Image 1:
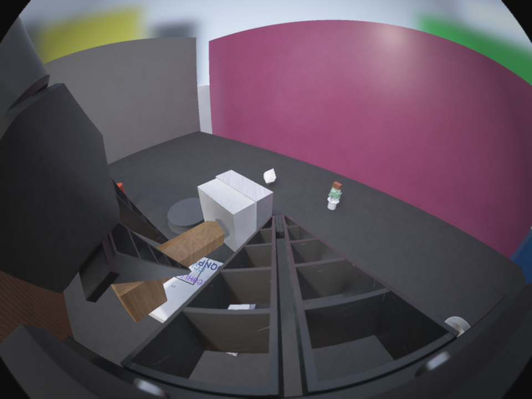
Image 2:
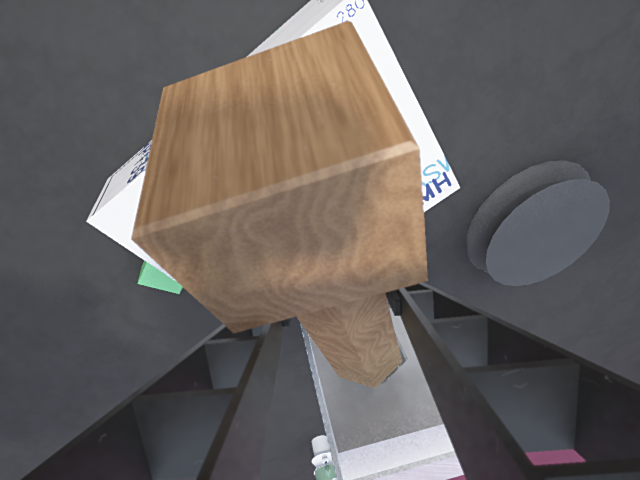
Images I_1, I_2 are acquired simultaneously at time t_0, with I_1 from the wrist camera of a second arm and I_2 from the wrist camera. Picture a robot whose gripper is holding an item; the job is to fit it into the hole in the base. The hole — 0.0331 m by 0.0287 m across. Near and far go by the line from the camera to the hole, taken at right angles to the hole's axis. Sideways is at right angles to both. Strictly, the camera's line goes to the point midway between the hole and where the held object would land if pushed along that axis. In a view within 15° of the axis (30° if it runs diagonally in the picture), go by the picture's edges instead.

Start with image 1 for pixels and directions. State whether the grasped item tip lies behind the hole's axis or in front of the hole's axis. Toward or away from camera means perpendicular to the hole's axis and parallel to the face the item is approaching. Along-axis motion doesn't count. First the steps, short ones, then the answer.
Image 1: tip at (215, 231), hole at (222, 230)
Image 2: tip at (366, 352), hole at (370, 351)
Let g be the gap along the axis, d the offset away from image 1's camera, and s the offset downward in image 1
s ≈ -2.0 mm
In image 1 it looks 7.5 mm out along the axis: 0.94 g + 0.35 d = 7.5
In image 2 it looks -0.5 mm out along the axis: 0.58 g + 0.74 d + 0.35 s = -0.5
Solving: g = 11.1 mm, d = -8.4 mm
So: In front
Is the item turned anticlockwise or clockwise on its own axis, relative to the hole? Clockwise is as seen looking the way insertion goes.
Clockwise
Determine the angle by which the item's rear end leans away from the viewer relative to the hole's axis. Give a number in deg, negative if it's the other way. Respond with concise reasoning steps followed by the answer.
If it were straight, the item would be seen about 71° from end-on
It's seen about 54° from end-on
Its rear end leans 71 - 54 = 17° toward the viewer, so its tip points away from the viewer
So: -17
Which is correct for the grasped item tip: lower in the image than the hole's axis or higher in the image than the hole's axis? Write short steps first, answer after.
Tip at (215, 231), hole at (222, 230)
Gap along the axis ≈ 11.2 mm
Pushed straight in, it lands at (223, 227)
Its miss has a component of 1.7 px toward the top of the picture
Scale that way ≈ 0.84 px/mm
Offset = 1.7 / 0.84 = 2.0 mm
So: Higher
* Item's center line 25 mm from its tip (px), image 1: (199, 241)
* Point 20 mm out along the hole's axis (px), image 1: (208, 237)
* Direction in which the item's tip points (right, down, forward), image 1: [0.51, -0.30, 0.80]
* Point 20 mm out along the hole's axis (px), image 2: (369, 325)
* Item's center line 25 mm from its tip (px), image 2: (356, 330)
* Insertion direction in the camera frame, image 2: [0.12, 0.78, 0.62]
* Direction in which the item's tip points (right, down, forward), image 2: [0.27, 0.58, 0.77]
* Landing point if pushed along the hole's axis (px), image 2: (367, 367)
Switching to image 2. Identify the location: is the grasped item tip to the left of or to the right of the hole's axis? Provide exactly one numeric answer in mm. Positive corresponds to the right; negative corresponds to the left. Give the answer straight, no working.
-2.0
